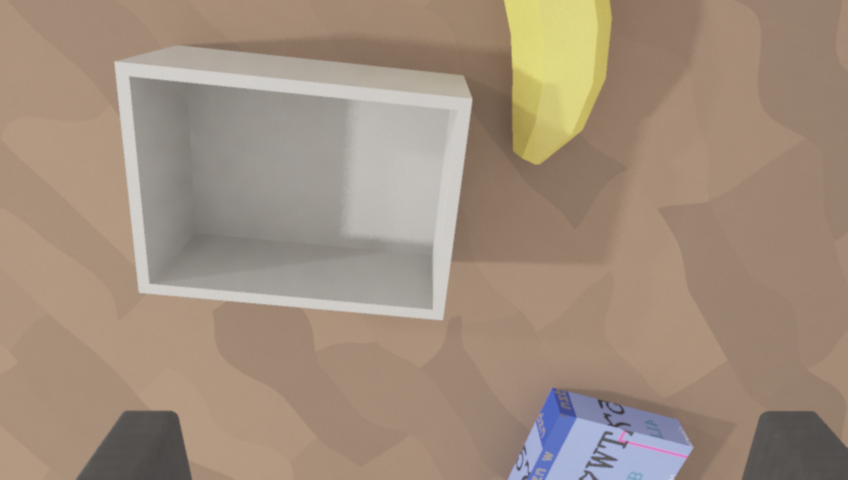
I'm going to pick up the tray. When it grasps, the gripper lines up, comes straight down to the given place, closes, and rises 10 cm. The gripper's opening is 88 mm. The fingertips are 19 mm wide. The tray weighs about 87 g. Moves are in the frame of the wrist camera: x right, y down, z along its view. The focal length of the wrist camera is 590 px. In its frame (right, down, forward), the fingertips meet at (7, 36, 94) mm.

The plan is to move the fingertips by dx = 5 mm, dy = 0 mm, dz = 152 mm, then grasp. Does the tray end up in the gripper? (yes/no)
no

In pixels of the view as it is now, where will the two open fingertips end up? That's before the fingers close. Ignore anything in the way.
(346, 325) and (558, 325)
